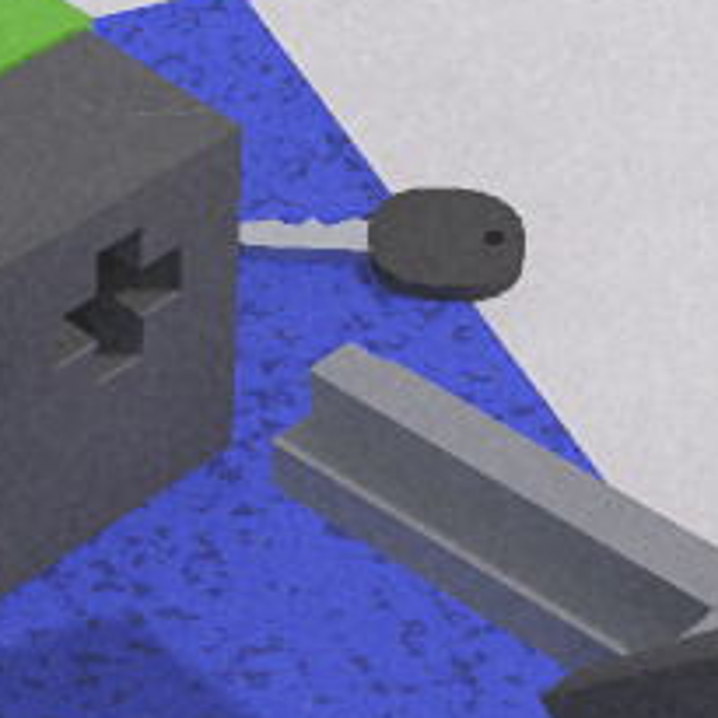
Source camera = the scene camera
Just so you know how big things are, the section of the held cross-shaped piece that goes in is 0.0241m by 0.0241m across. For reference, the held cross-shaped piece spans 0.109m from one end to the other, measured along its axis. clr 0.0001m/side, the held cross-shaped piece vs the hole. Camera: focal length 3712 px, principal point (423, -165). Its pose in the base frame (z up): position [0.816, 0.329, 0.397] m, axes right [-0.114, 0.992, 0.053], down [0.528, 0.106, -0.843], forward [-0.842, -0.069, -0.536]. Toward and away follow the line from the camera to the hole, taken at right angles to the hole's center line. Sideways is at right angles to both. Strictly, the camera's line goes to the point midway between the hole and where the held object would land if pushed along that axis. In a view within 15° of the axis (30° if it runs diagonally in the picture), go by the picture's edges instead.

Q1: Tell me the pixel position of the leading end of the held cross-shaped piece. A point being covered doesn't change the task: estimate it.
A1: (329, 420)
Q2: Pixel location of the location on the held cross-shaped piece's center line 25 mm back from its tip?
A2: (459, 498)
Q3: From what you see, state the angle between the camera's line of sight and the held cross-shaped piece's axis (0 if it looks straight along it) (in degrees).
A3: 57
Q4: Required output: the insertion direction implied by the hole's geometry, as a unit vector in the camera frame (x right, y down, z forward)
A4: [-0.73, -0.40, 0.55]
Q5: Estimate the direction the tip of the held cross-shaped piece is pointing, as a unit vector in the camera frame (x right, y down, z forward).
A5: [-0.73, -0.34, 0.59]
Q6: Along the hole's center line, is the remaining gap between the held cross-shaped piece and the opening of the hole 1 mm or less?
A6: No
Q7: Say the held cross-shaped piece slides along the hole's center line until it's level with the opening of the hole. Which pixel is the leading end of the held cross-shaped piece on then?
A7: (142, 294)
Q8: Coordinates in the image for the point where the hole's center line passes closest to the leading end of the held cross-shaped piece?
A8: (307, 433)
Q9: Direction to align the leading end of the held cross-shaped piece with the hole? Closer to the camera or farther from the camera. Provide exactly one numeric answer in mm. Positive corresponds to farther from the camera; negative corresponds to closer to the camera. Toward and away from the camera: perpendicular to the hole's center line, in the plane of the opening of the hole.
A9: -3.3
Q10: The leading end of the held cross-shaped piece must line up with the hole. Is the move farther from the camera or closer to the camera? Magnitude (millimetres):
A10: 3.3 mm closer
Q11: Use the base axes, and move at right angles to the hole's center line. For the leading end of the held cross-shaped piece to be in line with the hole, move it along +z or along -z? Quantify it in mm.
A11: 0.5 mm +z
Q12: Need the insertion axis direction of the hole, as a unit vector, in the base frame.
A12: [-0.59, -0.81, 0.00]
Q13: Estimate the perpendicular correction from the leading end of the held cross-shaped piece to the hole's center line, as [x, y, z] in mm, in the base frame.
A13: [3.7, -2.7, 0.5]
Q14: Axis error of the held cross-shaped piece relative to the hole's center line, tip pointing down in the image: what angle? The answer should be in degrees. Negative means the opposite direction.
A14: 3
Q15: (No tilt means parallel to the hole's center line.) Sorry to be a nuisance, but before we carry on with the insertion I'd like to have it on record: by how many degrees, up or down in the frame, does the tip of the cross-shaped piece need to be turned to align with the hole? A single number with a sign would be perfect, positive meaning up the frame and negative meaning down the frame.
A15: +3°
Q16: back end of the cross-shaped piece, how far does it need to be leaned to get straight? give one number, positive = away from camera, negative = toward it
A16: +3°
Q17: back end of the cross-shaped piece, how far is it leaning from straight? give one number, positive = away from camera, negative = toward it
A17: -3°
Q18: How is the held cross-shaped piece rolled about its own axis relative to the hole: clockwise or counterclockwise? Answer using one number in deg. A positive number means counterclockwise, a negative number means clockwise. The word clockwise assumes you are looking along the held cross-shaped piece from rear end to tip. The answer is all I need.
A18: 2
